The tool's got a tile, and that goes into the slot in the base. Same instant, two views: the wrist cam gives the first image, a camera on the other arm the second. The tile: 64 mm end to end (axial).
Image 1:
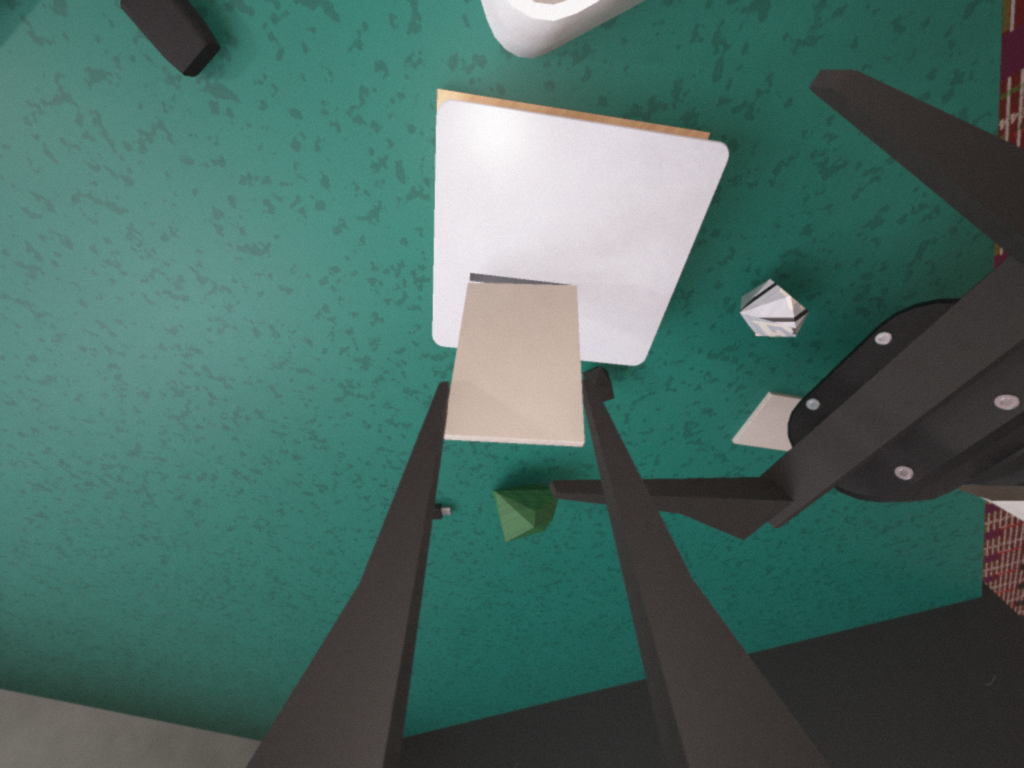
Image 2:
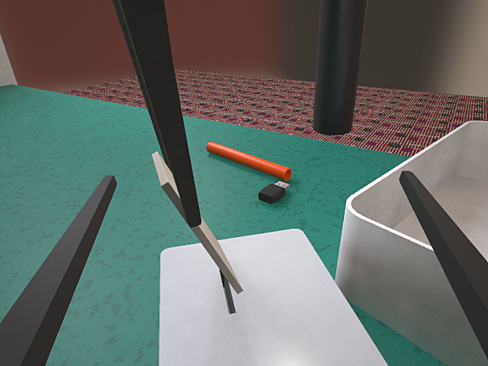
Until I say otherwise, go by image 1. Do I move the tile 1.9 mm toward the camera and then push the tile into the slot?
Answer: No. That move goes the wrong way. Tilt the tile's rear end 9 degrees right and 22 degrees toward the camera, pivoting on its leading end. Turn it 8 degrees clockwise, as seen from its rear end. Move the tile 1.9 mm away from the camera. Then slide it straight in.
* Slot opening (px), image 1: (520, 282)
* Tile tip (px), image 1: (521, 286)
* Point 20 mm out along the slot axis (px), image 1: (524, 302)
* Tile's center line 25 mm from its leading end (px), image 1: (518, 338)
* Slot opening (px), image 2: (225, 281)
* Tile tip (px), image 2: (227, 266)
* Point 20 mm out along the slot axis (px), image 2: (223, 251)
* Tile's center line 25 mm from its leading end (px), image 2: (203, 231)
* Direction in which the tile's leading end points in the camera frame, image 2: [0.42, 0.77, 0.47]
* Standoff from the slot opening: 9.4 mm
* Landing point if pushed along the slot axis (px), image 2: (228, 280)
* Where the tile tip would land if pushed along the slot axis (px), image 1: (520, 278)
